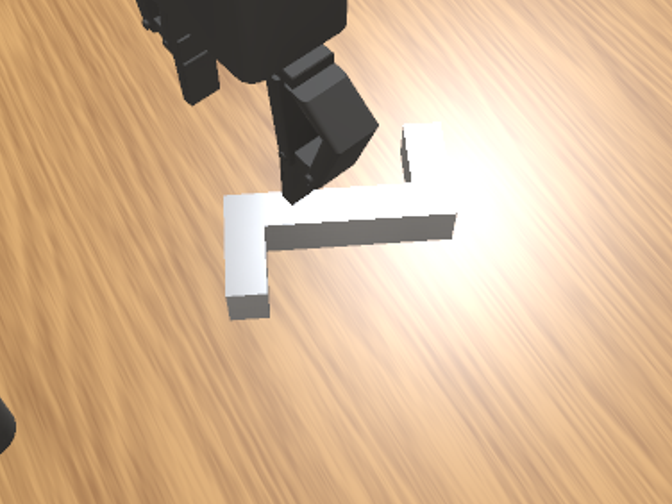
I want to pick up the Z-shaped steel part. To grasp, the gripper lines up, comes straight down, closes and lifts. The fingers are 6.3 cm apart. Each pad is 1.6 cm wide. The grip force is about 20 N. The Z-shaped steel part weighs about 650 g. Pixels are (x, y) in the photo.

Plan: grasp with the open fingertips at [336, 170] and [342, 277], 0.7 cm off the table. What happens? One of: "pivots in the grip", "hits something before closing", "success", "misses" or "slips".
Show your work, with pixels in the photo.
Way in: clear.
The fingers overlap it by 1.7 cm from their tips.
Width at the pads: 1.9 cm
Once gripped, the pads press on it head-on.
Weight: about 650 g
Center of mass: [339, 217], 0.1 cm horizontally from the middle of where it's gripped
The pads can hold that.
Answer: success
